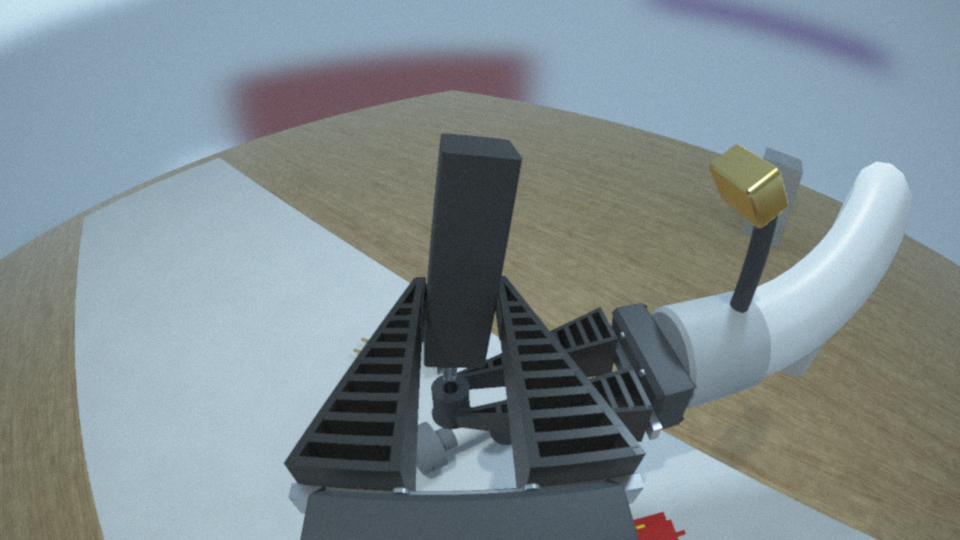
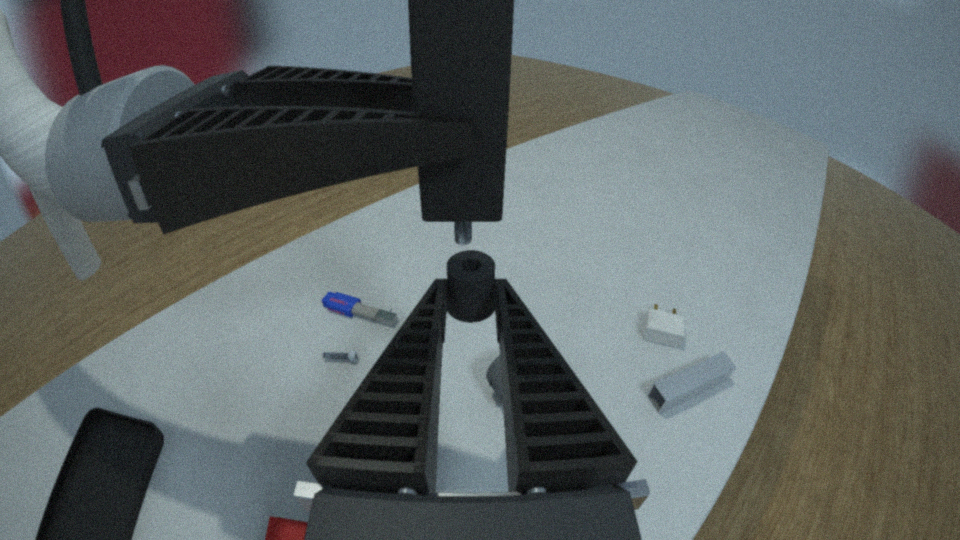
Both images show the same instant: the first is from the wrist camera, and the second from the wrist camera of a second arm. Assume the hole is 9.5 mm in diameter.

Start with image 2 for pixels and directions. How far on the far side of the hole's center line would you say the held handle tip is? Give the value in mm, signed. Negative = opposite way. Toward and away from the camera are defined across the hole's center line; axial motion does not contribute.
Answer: 0
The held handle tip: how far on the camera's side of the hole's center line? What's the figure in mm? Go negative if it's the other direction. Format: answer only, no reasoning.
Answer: 0
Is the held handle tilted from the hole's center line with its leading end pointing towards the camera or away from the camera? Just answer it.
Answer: away
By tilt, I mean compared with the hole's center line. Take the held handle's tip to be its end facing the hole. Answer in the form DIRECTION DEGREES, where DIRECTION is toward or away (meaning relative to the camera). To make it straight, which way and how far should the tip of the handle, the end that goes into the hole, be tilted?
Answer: toward 7
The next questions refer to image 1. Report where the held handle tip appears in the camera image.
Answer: [449, 376]
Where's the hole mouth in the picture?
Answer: [450, 387]
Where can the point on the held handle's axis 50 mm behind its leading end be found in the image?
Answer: [457, 307]
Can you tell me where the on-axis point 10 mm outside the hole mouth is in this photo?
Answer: [449, 376]
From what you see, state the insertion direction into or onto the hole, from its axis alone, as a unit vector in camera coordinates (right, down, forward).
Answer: [-0.02, 0.83, 0.55]
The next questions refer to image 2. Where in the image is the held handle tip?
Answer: [463, 239]
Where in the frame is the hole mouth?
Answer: [470, 264]
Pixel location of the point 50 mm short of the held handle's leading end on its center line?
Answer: [462, 140]
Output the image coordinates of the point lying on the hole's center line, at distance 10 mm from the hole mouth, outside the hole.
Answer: [470, 247]
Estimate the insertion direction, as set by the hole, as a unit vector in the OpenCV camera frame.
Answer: [-0.02, 0.77, 0.64]
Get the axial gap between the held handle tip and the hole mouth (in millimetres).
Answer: 14 mm
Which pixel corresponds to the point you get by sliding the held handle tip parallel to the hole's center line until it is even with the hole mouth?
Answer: [463, 264]
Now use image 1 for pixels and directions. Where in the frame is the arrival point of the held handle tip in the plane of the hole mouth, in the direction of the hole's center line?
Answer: [450, 391]
